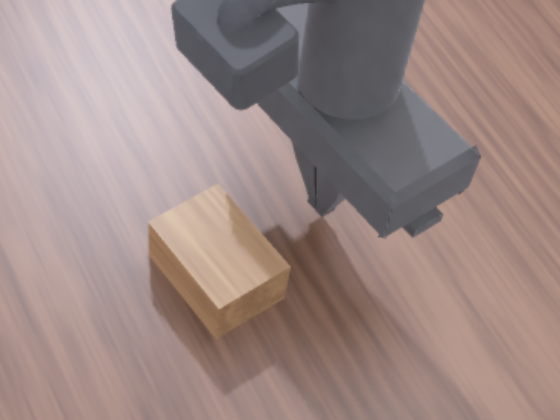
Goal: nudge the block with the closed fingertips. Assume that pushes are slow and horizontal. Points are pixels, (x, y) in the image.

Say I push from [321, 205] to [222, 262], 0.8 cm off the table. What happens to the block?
It slides along with almost no turn.
